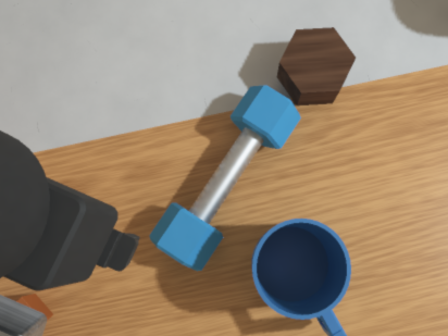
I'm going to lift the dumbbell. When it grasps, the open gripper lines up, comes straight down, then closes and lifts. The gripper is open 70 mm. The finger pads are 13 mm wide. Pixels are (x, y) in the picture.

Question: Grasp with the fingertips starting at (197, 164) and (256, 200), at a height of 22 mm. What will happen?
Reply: It's held firmly, and lifts cleanly.
